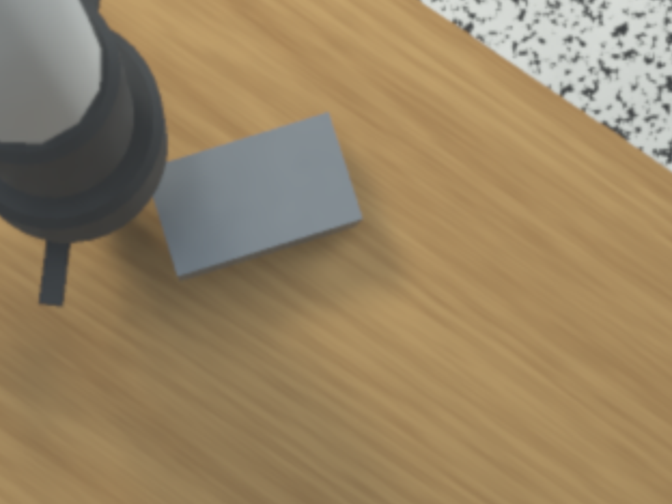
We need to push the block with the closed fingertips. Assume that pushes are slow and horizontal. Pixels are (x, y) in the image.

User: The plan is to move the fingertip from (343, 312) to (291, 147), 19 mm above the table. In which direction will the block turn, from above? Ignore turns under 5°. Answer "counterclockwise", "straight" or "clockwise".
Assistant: counterclockwise
